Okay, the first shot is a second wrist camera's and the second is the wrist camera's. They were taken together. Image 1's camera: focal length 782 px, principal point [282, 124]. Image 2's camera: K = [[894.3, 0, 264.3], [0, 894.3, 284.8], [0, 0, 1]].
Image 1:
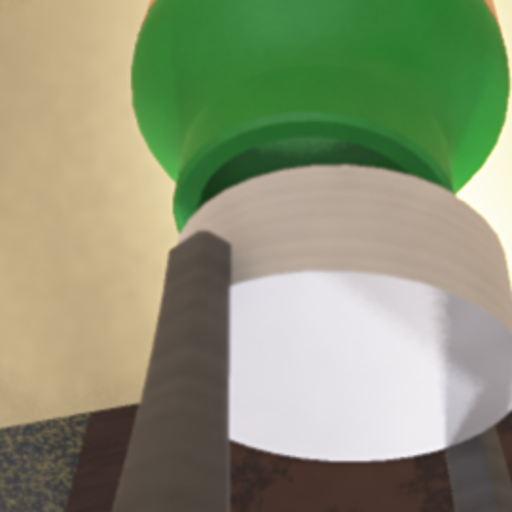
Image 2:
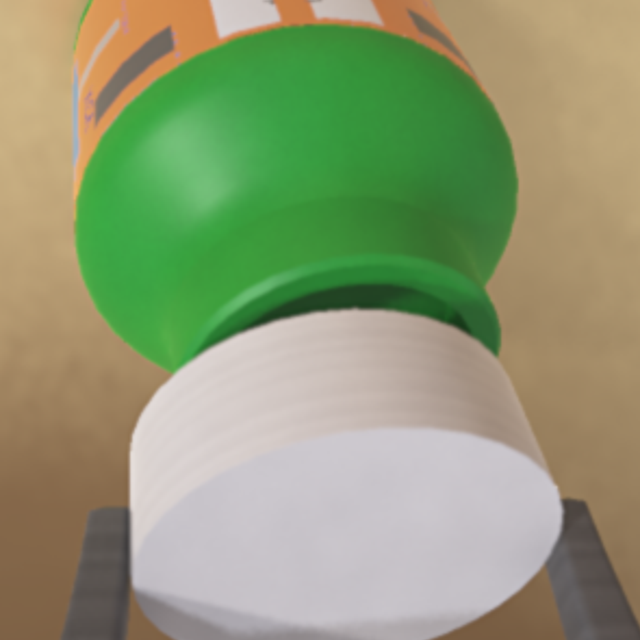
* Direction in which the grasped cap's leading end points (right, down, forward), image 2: [-0.12, -0.67, 0.73]
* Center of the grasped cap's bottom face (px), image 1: [338, 277]
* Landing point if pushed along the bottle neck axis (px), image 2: [311, 393]
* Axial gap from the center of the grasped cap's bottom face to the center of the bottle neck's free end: 9.9 mm
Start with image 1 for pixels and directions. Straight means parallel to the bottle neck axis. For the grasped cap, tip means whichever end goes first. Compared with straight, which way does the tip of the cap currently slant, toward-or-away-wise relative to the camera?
Toward the camera
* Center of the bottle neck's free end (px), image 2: [341, 381]
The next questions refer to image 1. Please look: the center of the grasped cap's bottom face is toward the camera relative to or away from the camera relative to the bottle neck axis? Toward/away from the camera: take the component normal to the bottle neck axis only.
Away
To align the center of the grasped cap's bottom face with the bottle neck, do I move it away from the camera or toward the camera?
Toward
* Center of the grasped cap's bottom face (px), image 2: [324, 447]
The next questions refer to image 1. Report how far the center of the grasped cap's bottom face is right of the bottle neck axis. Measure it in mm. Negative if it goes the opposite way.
4.5
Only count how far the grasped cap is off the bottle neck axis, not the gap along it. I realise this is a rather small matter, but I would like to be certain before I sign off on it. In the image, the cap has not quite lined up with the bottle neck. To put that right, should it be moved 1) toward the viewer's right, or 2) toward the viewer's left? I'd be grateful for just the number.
2
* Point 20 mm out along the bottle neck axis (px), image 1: [309, 320]
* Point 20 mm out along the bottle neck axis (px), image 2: [374, 496]
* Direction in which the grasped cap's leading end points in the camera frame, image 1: [0.06, -0.69, 0.72]
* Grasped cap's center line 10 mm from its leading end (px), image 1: [337, 330]
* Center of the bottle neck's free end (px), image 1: [313, 224]
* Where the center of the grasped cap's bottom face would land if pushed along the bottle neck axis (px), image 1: [338, 232]
